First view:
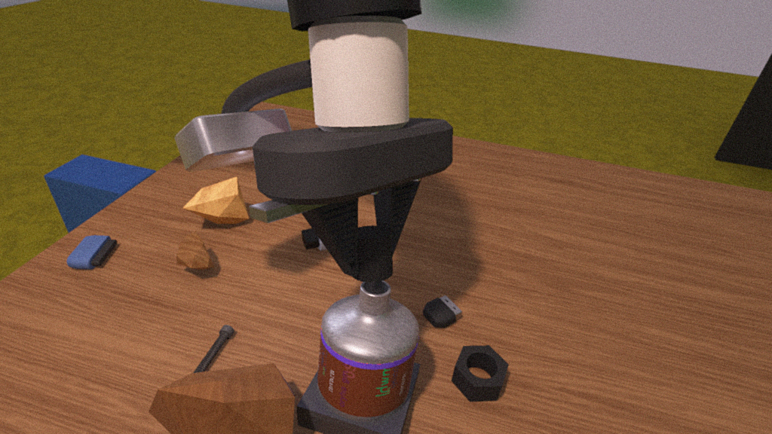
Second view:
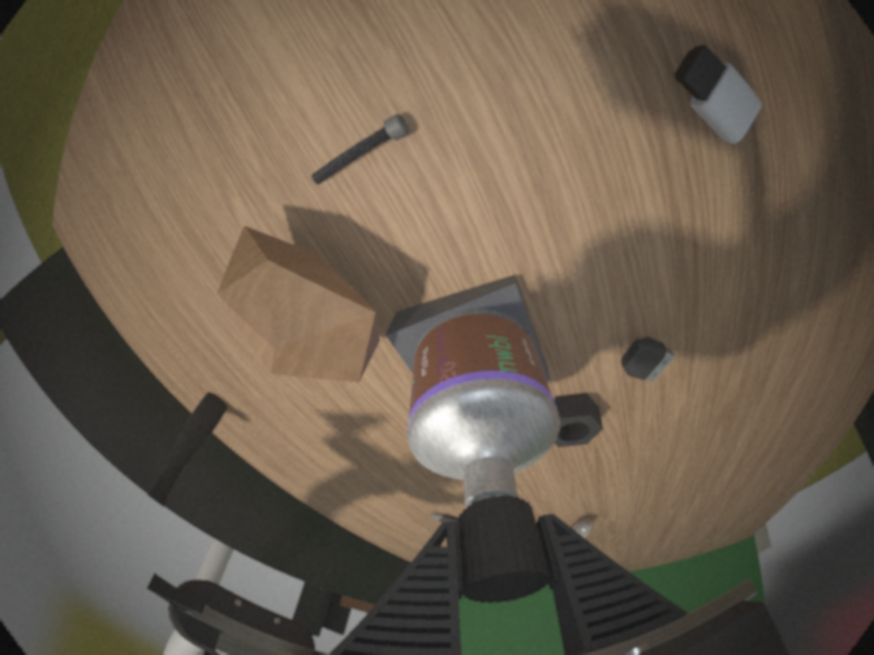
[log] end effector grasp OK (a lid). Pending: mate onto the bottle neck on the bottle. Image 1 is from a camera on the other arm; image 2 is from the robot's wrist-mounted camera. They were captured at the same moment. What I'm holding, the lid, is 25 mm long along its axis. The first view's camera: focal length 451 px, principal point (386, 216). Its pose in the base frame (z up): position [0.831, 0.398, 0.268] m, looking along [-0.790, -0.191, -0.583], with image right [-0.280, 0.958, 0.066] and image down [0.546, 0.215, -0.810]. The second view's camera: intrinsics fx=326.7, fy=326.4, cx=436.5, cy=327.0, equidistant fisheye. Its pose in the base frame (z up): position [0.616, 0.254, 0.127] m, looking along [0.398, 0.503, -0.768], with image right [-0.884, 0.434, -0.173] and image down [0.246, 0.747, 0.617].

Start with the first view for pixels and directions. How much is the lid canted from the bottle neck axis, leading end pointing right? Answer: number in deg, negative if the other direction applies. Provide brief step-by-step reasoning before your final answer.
Leading end at (372, 273)
20 mm back along its center line: (370, 240)
If it were straight, that would be at (376, 242)
The difference has a component of 5.6 px left
At about 1.82 px/mm, that's 5.6 / 1.82 = 3.1 mm
Its back end leans asin(3.1 / 20) = 9° that way, so its leading end points right
=> +9
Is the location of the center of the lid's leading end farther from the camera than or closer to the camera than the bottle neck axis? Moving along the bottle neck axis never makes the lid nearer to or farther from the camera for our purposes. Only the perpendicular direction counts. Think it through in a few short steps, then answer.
The first view: leading end at (372, 273), bottle neck at (375, 287)
The second view: leading end at (495, 517), bottle neck at (492, 502)
Let g be the gap along the axis, d the offset away from the first view's camera, and s the offset to the right in the first view
s ≈ -3.0 mm
In the first view it looks 7.2 mm out along the axis: 0.83 g + 0.56 d = 7.2
In the second view it looks 0.6 mm across the axis (right is positive): 0.88 d + 0.48 s = 0.6
Solving: g = 7.1 mm, d = 2.3 mm
=> Farther
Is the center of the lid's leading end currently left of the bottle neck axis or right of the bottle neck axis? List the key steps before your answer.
Leading end at (372, 273), bottle neck at (375, 287)
Gap along the axis ≈ 7.2 mm
Pushed straight on, it lands at (371, 284)
Its miss has a component of 5.3 px left
Scale that way ≈ 1.75 px/mm
Offset = 5.3 / 1.75 = 3.0 mm
=> Left
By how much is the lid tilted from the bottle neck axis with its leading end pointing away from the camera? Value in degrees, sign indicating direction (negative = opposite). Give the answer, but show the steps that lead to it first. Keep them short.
If it were straight, the lid would be seen about 58° from end-on
It's seen about 66° from end-on
Its back end leans 66 - 58 = 8° farther from the camera, so its leading end points closer to the camera
=> -8
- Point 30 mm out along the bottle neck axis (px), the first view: (381, 240)
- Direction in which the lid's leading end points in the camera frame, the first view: [0.03, 0.95, 0.30]
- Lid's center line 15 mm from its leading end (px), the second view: (502, 558)
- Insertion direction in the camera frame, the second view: [0.00, -0.56, 0.83]
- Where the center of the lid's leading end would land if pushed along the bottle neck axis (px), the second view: (493, 498)
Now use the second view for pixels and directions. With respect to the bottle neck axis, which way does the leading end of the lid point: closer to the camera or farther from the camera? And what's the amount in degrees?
11° farther
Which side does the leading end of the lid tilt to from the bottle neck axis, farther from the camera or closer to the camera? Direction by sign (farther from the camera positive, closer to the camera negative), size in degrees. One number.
+11
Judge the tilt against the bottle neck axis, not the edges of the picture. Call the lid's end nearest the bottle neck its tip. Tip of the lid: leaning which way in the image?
Left
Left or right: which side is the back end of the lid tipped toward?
Right
